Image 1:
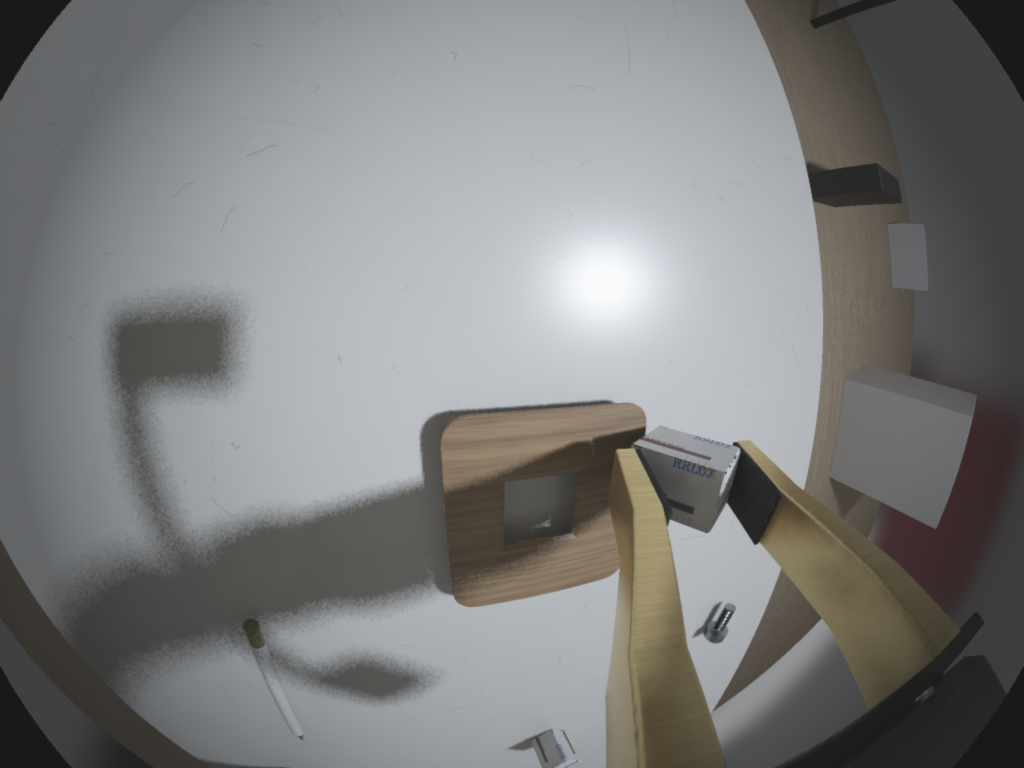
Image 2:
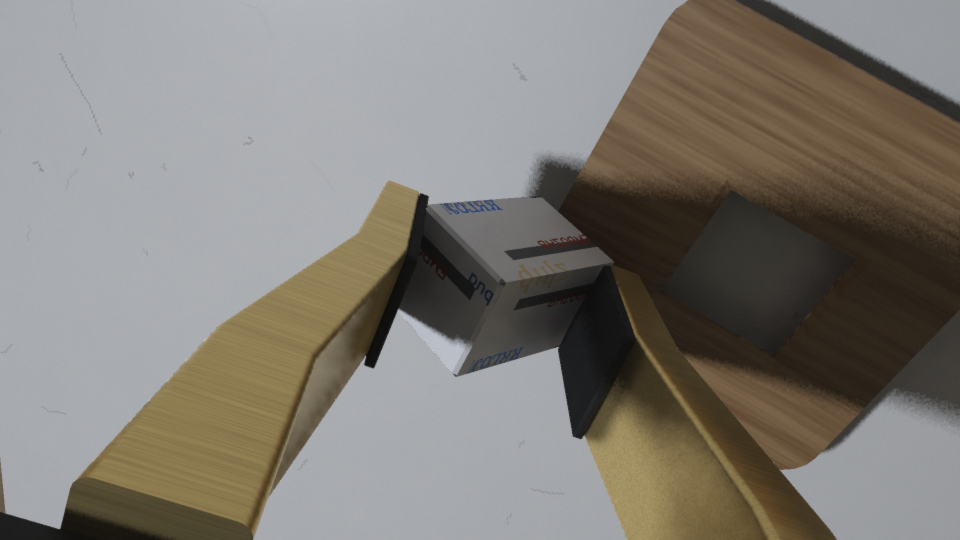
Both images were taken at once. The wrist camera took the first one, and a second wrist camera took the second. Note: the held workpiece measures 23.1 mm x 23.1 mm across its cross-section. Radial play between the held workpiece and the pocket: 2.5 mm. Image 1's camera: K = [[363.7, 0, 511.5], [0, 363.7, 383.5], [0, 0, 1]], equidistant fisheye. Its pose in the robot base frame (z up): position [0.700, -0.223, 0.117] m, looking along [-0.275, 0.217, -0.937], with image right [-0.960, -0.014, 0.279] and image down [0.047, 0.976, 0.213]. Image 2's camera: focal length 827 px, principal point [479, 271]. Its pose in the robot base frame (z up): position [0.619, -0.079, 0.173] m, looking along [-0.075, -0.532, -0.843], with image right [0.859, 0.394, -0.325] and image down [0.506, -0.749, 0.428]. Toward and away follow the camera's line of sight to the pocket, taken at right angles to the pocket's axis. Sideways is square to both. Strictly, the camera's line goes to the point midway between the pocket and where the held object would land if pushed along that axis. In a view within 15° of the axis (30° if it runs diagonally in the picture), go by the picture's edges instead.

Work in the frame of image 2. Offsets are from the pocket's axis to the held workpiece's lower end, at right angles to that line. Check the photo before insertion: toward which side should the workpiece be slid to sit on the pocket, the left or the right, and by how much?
The right, 40 mm
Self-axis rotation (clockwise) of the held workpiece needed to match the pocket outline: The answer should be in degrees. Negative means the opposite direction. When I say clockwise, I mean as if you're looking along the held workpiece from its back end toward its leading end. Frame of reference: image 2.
1
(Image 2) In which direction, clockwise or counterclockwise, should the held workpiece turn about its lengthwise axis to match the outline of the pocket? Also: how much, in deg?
1° clockwise
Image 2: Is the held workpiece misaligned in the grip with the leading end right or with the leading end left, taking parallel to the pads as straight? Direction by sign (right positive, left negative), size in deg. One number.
45
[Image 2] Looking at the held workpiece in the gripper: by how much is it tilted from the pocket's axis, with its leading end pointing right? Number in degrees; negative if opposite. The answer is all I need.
27
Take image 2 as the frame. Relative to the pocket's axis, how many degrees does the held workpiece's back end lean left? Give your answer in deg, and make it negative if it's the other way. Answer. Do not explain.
27
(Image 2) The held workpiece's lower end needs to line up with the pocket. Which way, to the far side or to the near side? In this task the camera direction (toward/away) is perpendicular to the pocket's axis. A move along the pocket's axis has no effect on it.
near side
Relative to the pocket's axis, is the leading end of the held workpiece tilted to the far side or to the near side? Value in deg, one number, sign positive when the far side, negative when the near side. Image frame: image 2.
9
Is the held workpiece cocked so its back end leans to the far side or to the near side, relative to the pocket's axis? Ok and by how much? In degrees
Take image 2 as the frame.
9° to the near side
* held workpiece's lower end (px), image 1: [641, 461]
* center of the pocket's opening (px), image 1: [541, 511]
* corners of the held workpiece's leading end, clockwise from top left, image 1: [631, 444], [657, 427], [648, 476], [623, 498]
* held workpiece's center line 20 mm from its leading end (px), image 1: [689, 478]
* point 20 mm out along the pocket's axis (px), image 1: [563, 542]
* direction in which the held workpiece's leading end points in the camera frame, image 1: [-0.70, -0.19, 0.69]
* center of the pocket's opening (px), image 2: [752, 279]
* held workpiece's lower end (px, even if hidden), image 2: [553, 270]
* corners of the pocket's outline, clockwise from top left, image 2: [730, 191], [856, 262], [773, 360], [659, 294]
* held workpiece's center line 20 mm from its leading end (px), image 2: [491, 281]
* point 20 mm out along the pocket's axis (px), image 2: [747, 325]
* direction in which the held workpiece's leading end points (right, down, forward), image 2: [0.68, -0.12, 0.72]
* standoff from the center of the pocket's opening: 7 mm
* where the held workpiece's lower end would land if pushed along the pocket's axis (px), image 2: [561, 256]
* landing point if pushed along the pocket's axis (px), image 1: [631, 455]
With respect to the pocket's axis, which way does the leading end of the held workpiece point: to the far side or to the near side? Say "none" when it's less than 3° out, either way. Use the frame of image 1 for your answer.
near side
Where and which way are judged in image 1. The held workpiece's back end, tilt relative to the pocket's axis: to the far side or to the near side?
far side
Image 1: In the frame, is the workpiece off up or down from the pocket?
up
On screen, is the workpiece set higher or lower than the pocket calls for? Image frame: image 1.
higher
